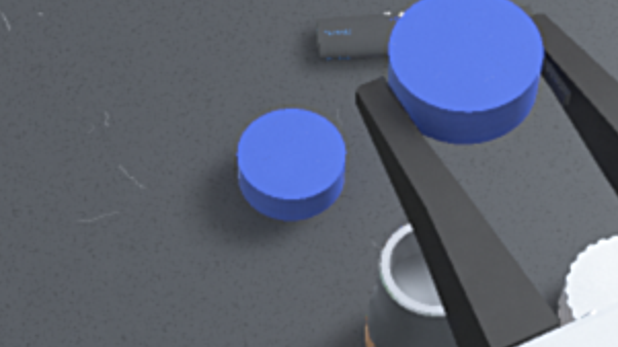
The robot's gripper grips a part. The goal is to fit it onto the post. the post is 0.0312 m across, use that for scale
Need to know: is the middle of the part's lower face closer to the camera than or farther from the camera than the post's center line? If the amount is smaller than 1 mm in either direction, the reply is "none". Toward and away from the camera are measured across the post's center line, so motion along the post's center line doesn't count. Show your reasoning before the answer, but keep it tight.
Bottom at [462, 84], post at [435, 265]
Gap along the axis ≈ 85.1 mm
Pushed straight on, it lands at [432, 263]
Its miss has a component of 1.7 px farther from the camera
Scale that way ≈ 3.12 px/mm
Offset = 1.7 / 3.12 = 0.5 mm
Answer: none
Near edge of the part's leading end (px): [451, 144]
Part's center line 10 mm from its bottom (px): [464, 58]
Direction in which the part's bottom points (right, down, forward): [0.08, 0.51, 0.85]
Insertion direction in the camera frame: [0.04, 0.51, 0.86]
